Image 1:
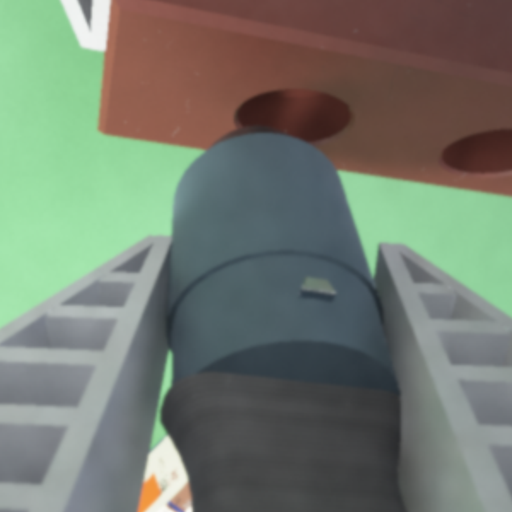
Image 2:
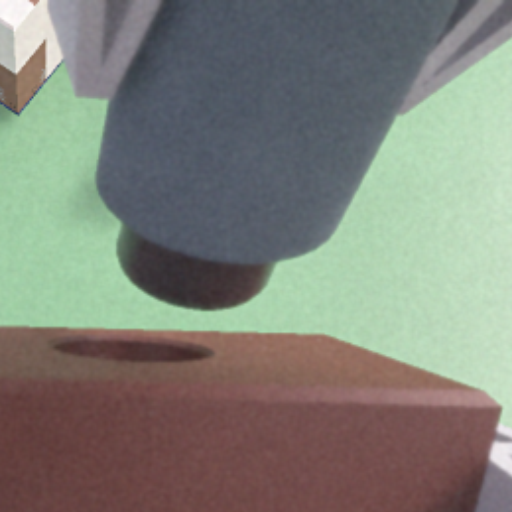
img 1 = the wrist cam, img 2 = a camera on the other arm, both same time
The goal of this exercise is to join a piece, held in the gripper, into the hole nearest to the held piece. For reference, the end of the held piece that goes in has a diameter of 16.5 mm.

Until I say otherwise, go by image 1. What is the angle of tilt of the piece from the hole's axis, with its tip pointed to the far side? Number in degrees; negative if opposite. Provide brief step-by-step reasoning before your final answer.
If it were straight, the piece would be seen about 66° from end-on
It's seen about 34° from end-on
Its tail end leans 66 - 34 = 32° to the near side, so its tip points to the far side
So: 32

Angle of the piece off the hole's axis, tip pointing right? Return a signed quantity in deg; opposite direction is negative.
-7

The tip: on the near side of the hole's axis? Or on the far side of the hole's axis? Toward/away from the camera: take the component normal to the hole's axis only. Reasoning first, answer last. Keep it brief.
Image 1: tip at (254, 173), hole at (293, 121)
Image 2: tip at (190, 263), hole at (128, 347)
Let g be the gap along the axis, d the offset away from image 1's camera, and s the offset to the right in image 1
s ≈ -5.7 mm
In image 1 it looks 7.4 mm out along the axis: 0.88 g + 0.47 d + 0.01 s = 7.4
In image 2 it looks 5.6 mm across the axis (right is positive): -0.47 d - 0.89 s = 5.6
Solving: g = 9.1 mm, d = -1.1 mm
So: Near side
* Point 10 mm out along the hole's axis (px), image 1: (291, 182)
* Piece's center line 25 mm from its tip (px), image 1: (269, 290)
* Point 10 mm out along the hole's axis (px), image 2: (138, 254)
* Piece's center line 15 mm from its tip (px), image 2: (236, 129)
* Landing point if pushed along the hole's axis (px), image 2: (180, 347)
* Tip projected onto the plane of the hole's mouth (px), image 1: (256, 116)
